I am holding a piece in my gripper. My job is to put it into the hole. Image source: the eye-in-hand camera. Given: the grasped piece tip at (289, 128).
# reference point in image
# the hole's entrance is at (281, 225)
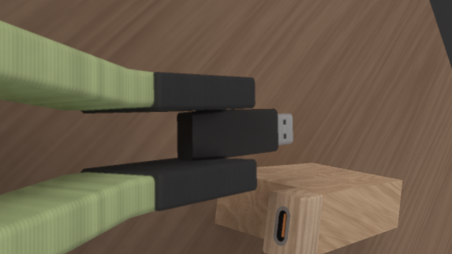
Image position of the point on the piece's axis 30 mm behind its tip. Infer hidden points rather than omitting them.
(191, 135)
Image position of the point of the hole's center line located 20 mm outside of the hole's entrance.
(225, 239)
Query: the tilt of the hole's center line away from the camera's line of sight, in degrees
44°
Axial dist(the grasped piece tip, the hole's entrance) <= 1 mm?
no
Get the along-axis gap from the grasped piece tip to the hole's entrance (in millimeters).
8.7 mm
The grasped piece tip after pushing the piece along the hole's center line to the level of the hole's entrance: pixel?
(311, 128)
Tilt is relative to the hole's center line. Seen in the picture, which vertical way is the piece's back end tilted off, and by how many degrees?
Down, 4°
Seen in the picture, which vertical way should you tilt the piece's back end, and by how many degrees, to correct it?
Up, 4°
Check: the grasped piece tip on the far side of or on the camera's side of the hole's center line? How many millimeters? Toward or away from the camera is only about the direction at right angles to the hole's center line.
camera's side, 13.7 mm
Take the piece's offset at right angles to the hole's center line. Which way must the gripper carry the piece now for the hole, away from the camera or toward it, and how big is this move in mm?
Away from the camera, 13.7 mm.
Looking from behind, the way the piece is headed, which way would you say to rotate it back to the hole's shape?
Clockwise.
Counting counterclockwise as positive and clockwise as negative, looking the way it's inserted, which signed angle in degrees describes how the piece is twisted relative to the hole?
7°
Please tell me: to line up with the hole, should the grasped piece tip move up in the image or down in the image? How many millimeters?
down, 26.3 mm
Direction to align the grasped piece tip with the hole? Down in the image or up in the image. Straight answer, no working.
down
